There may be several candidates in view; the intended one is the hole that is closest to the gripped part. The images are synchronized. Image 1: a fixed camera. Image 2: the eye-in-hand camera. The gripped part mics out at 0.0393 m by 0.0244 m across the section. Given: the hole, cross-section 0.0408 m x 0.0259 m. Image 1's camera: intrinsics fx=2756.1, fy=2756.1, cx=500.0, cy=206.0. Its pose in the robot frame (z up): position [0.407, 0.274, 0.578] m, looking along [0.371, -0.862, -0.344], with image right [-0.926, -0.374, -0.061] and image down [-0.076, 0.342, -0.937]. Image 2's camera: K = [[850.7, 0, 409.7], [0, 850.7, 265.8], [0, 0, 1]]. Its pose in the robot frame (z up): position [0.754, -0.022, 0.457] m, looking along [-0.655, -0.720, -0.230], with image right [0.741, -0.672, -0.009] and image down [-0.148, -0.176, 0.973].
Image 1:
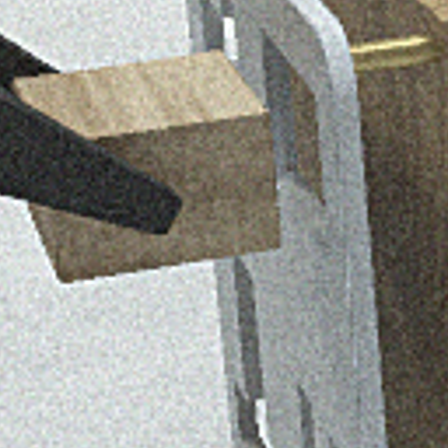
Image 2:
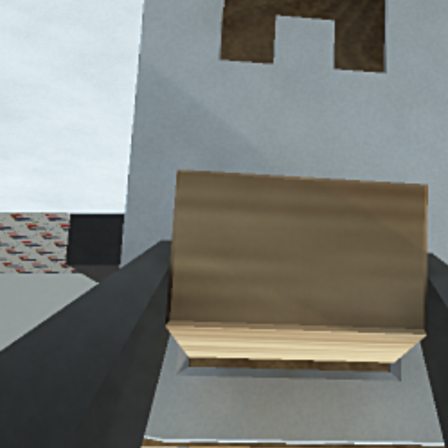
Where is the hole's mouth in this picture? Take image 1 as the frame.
(293, 139)

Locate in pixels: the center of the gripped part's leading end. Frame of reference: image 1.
(253, 146)

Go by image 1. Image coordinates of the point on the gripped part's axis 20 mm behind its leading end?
(139, 163)

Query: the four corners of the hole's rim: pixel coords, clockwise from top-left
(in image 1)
(262, 38), (313, 102), (326, 246), (275, 174)

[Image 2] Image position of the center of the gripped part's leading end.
(295, 298)

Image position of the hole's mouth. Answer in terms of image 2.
(293, 305)

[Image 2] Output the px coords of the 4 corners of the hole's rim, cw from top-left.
(196, 239), (393, 248), (391, 371), (187, 365)

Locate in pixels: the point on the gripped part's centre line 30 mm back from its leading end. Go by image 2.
(300, 263)

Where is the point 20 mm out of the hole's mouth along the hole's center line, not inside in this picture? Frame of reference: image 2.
(296, 285)

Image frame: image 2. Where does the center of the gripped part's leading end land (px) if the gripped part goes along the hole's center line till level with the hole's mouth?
(294, 304)

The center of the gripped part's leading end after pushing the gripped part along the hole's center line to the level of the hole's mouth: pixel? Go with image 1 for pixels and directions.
(293, 140)

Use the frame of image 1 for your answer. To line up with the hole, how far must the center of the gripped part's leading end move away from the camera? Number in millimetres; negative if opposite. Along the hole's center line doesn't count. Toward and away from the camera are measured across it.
-0.2

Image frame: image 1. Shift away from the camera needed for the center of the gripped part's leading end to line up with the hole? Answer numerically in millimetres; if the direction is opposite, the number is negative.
-0.2

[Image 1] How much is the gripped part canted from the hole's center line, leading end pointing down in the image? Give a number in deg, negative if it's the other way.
0

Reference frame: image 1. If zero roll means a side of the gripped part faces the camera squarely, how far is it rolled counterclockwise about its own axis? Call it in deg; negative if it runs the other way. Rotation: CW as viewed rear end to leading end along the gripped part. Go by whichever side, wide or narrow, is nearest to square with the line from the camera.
-19

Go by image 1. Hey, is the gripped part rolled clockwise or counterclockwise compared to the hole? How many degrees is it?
0°
